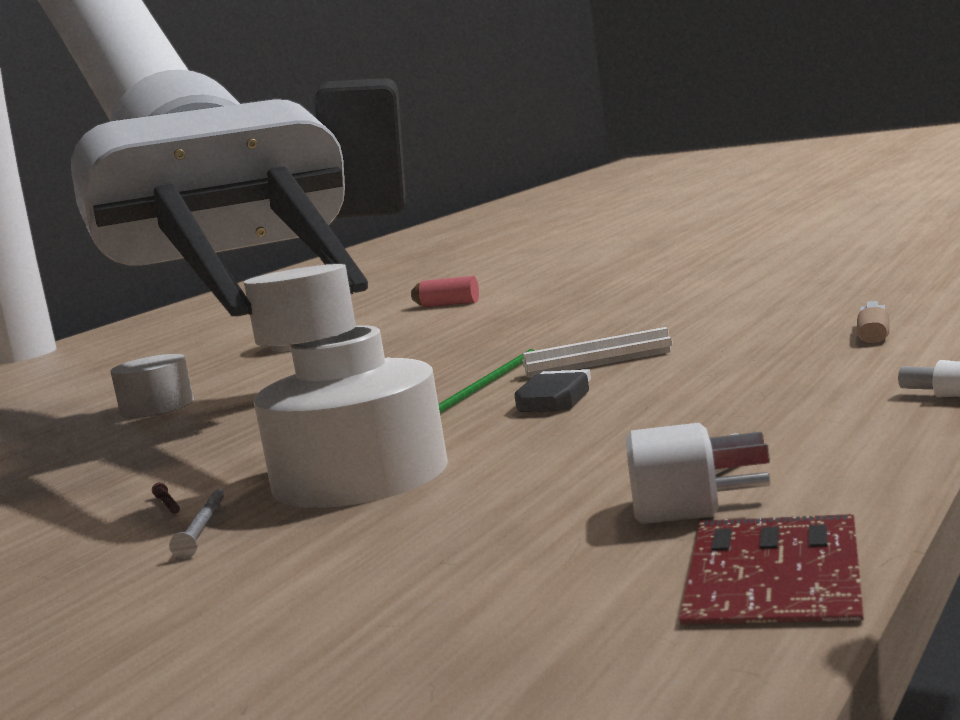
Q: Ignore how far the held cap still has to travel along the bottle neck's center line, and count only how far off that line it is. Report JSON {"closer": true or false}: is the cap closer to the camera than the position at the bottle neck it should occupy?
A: {"closer": false}
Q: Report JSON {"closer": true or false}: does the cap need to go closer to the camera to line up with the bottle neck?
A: {"closer": true}
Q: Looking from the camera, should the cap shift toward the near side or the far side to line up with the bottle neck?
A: Near side
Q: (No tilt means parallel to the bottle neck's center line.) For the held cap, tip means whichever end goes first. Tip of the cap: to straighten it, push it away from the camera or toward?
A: Away
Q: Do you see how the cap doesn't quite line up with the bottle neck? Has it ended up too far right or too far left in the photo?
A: It's ended up too far left.
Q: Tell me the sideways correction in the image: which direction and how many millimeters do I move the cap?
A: Right, 11.1 mm
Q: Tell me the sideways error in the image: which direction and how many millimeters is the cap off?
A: Left, 11.1 mm
